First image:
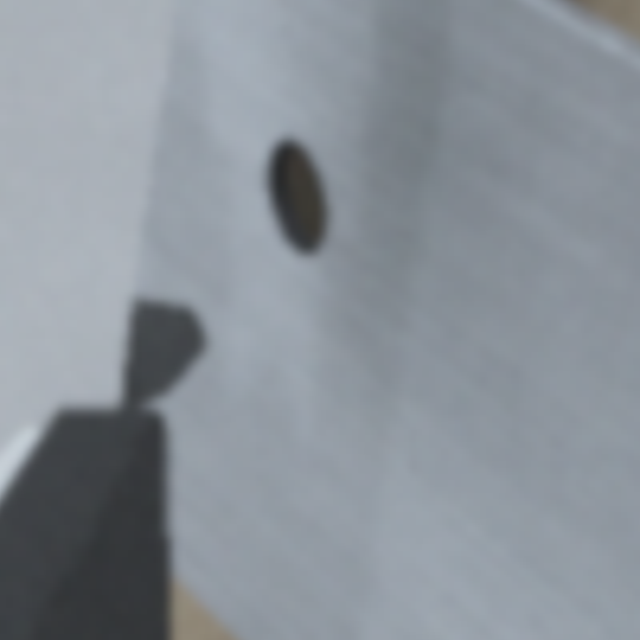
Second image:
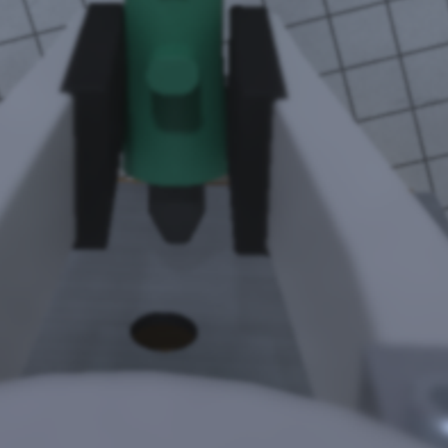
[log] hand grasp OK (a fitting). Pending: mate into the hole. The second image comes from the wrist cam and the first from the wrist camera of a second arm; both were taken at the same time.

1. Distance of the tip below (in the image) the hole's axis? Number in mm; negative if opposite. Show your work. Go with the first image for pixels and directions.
Tip at (193, 330), hole at (296, 197)
Gap along the axis ≈ 9.7 mm
Pushed straight in, it lands at (283, 308)
Its miss has a component of 105.5 px toward the bottom of the picture
Scale that way ≈ 10.7 px/mm
Offset = 105.5 / 10.7 = 9.9 mm
=> 9.9
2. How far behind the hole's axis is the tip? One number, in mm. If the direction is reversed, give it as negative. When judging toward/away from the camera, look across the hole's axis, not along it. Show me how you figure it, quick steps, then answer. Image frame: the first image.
The first image: tip at (193, 330), hole at (296, 197)
The second image: tip at (177, 239), hole at (163, 330)
Let g be the gap along the axis, d the offset away from the first image's camera, and s the offset downward in the first image
s ≈ 9.9 mm
In the first image it looks 12.0 mm out along the axis: 0.88 g + 0.48 d - 0.01 s = 12.0
In the second image it looks 2.2 mm across the axis (right is positive): 0.89 d - 0.46 s = 2.2
Solving: g = 9.6 mm, d = 7.6 mm
=> 7.6
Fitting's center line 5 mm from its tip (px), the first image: (146, 346)
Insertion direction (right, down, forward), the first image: [0.82, -0.21, 0.53]
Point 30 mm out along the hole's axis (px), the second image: (164, 159)
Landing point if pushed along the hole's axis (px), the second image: (176, 289)
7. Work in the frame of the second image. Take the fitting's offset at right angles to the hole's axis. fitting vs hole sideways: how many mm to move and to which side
2.1 mm, left
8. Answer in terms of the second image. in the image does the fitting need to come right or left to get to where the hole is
left
